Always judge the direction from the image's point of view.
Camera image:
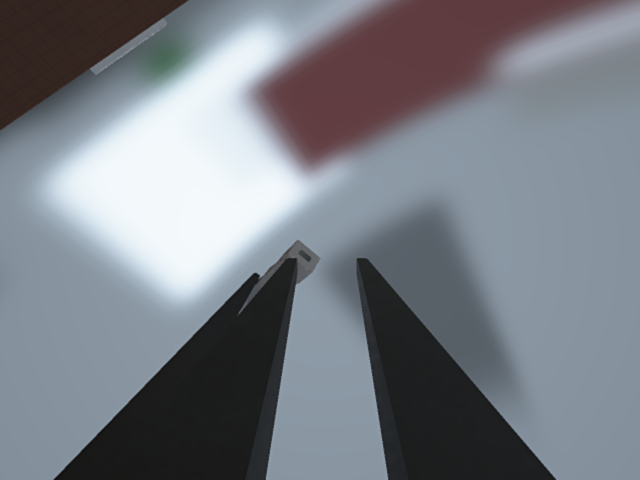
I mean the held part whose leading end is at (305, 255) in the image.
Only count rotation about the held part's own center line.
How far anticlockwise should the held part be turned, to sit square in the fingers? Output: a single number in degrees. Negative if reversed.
5
